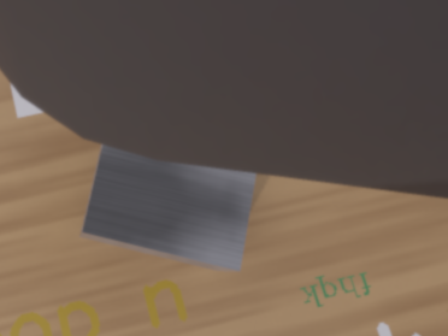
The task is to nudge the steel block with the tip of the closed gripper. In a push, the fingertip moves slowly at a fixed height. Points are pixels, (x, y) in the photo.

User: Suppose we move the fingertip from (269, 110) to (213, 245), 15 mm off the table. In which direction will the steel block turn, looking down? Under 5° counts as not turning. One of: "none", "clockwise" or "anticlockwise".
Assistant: clockwise
